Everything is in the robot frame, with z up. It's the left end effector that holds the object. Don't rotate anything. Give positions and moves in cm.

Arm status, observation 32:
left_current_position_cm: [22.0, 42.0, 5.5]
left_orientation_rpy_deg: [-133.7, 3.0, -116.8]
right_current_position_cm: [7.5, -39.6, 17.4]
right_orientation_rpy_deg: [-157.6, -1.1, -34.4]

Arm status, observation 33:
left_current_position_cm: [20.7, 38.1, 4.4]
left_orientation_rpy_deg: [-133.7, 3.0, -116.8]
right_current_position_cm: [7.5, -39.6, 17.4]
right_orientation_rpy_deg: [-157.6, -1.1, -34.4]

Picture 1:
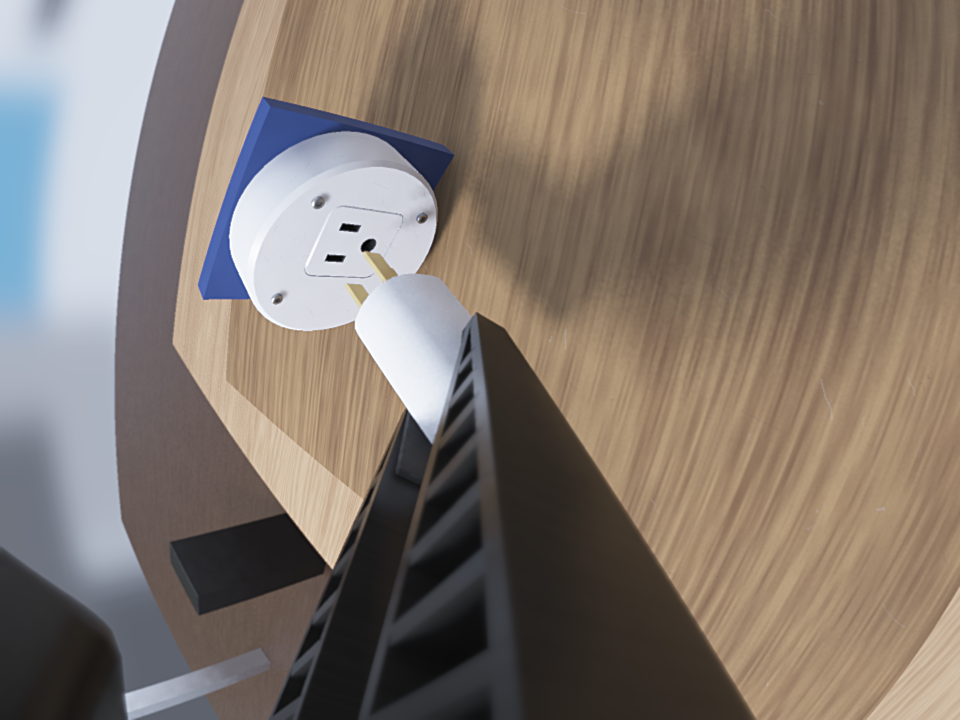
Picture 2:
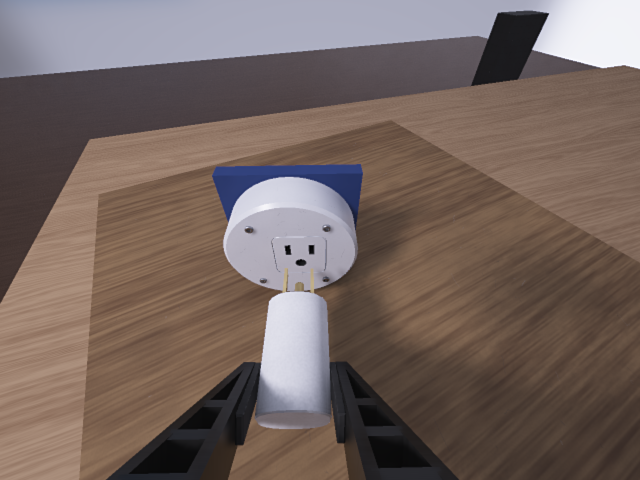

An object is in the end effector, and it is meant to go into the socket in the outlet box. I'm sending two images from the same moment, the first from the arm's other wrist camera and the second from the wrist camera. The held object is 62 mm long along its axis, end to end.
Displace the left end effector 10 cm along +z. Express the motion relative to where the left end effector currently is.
[0.0, 0.0, 10.0]

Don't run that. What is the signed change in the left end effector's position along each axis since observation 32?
[-1.3, -3.9, -1.1]
